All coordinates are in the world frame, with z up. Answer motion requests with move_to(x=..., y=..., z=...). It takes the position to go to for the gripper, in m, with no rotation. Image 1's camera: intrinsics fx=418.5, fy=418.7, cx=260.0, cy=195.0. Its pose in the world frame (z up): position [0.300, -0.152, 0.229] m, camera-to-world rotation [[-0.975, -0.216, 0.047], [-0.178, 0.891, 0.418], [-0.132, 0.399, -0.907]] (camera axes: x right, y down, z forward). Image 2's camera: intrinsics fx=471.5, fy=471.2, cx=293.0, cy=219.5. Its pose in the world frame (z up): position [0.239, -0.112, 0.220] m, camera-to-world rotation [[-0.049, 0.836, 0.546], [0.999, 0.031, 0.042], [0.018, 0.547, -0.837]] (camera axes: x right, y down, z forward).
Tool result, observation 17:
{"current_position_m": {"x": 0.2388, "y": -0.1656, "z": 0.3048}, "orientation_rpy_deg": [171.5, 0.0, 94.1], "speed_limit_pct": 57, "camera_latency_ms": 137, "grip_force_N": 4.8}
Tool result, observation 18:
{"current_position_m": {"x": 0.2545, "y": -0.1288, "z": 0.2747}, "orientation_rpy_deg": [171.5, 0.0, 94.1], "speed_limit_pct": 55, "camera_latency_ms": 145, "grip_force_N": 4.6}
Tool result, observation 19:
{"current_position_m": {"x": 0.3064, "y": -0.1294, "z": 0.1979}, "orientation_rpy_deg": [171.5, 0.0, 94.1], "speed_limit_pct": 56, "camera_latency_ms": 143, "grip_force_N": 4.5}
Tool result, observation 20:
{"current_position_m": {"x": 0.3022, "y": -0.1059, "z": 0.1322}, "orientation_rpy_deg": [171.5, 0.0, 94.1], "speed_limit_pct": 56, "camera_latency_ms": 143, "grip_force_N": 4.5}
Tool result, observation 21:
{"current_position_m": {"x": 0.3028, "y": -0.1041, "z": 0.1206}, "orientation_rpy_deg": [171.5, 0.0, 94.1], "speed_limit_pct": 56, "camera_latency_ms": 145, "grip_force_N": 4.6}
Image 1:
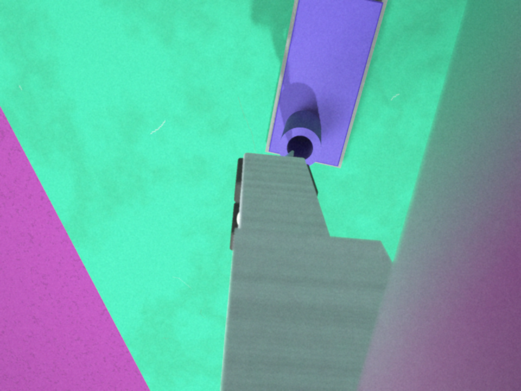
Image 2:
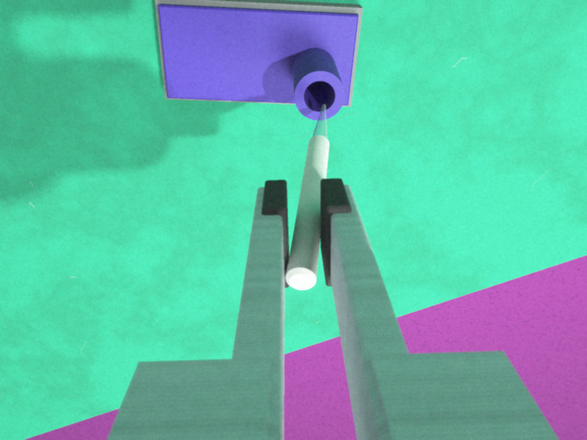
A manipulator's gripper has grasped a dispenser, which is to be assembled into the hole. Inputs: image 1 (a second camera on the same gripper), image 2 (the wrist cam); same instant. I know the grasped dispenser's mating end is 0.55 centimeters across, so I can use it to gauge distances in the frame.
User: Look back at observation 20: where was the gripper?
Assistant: {"x": 0.3022, "y": -0.1059, "z": 0.1322}
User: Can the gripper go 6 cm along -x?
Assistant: move_to(x=0.2428, y=-0.1041, z=0.1206)
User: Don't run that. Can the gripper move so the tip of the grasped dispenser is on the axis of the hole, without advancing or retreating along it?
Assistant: move_to(x=0.3000, y=-0.1059, z=0.1206)
